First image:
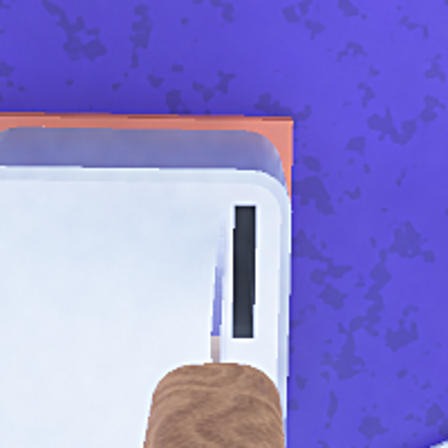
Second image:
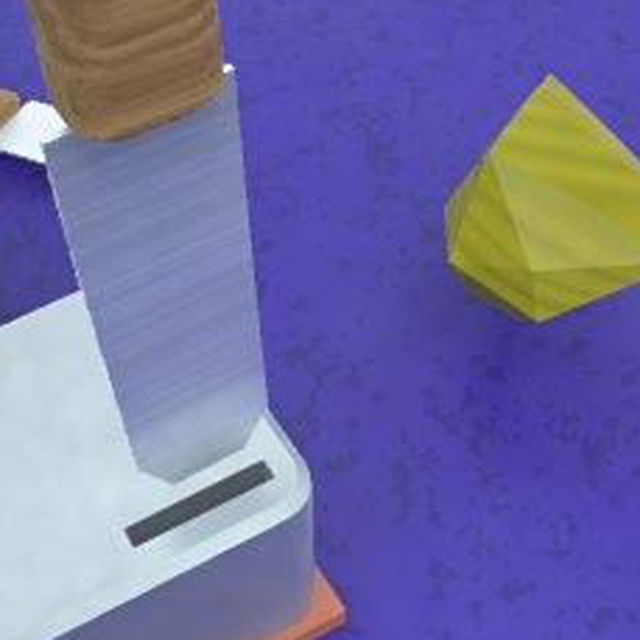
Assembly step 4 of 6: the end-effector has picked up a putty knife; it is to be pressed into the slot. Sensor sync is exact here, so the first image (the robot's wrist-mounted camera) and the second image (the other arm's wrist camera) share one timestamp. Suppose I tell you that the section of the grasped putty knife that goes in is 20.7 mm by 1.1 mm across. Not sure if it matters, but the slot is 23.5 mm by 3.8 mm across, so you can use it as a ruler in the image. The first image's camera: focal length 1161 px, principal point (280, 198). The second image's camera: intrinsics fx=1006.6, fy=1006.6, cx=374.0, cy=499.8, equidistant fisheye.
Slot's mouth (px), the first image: (244, 272)
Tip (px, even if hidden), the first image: (224, 256)
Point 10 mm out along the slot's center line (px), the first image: (245, 290)
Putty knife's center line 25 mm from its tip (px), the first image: (222, 306)
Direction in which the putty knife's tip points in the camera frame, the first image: [-0.03, -0.24, 0.97]
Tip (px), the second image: (208, 465)
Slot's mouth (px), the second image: (199, 502)
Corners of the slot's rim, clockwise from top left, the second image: (122, 528), (263, 459), (275, 477), (133, 548)
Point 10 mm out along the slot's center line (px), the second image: (191, 465)
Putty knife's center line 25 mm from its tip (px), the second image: (186, 356)
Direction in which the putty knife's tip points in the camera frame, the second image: [-0.02, 0.52, 0.85]
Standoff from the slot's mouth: 3 mm
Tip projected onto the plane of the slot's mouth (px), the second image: (210, 475)
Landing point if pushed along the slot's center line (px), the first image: (224, 252)
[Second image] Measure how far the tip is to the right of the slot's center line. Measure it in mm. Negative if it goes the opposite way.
2
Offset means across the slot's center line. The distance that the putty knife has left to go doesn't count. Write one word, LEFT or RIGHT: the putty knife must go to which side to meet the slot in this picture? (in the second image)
LEFT
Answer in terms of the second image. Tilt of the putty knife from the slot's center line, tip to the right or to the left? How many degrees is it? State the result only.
Right, 1 degree
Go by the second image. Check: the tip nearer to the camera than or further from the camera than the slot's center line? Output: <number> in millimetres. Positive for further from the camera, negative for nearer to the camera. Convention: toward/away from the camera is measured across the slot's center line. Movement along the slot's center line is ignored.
4
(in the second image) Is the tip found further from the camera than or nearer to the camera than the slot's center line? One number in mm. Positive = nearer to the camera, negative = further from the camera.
-4
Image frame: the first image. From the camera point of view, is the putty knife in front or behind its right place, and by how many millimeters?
In front, 4 mm
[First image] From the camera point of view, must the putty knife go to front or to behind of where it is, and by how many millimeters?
To behind, 4 mm
